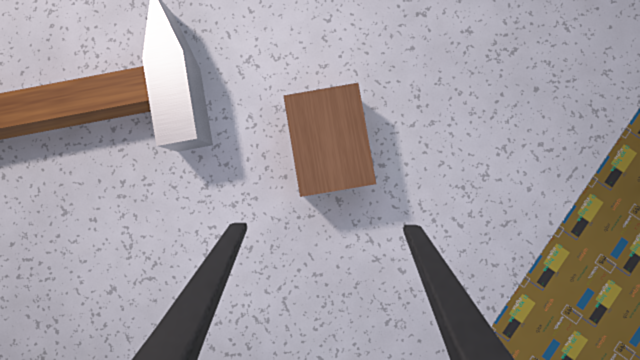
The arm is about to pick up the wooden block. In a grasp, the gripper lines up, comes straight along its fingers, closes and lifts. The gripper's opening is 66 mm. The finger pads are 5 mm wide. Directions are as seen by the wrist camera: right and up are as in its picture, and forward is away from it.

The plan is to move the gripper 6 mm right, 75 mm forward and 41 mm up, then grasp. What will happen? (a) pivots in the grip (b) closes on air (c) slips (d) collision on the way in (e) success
b

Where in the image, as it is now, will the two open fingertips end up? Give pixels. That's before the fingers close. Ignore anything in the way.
(283, 148) and (380, 148)

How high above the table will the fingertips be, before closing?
32 mm
